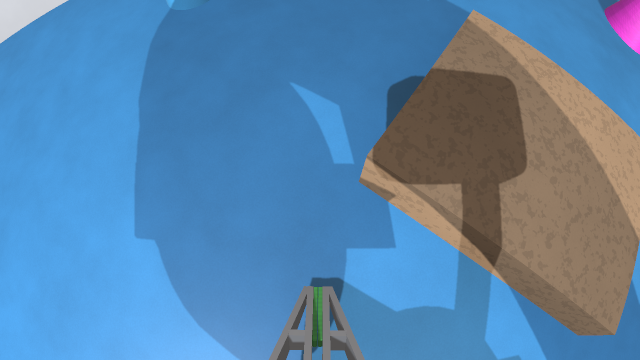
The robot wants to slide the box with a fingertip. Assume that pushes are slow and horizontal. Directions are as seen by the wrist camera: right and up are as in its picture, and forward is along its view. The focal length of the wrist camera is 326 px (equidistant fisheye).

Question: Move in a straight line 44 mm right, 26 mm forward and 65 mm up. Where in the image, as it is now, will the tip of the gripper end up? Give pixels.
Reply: (404, 145)

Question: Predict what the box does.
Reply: It slides, and turns clockwise by about 15° (seen from above).

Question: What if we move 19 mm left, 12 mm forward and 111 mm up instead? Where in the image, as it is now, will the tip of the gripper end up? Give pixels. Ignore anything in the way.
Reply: (278, 47)

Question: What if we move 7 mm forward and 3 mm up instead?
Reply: (318, 278)

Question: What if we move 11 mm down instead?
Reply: (318, 313)

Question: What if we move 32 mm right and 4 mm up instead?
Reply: (392, 278)
